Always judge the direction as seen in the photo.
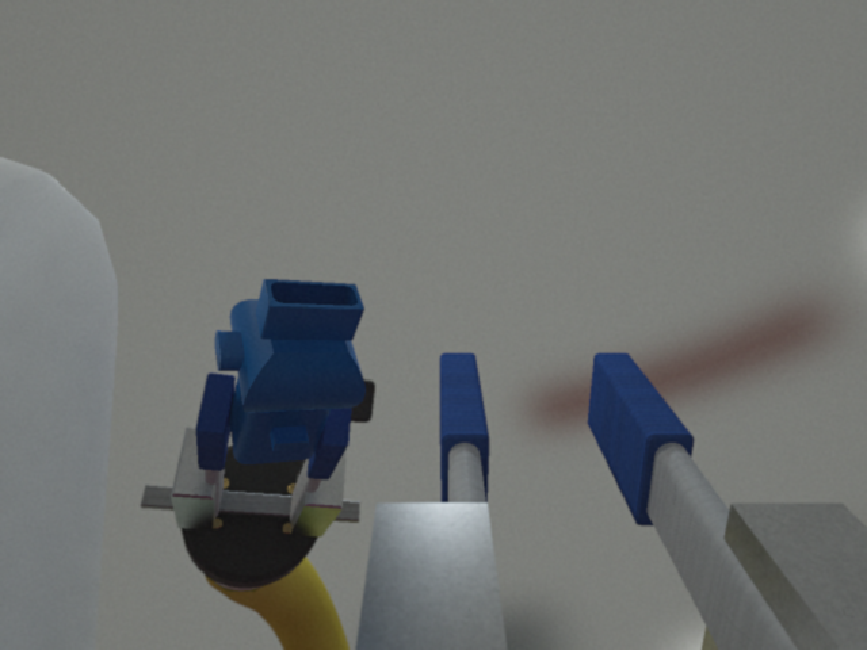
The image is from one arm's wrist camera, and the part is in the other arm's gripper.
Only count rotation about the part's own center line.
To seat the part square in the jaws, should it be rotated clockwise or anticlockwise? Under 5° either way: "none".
clockwise
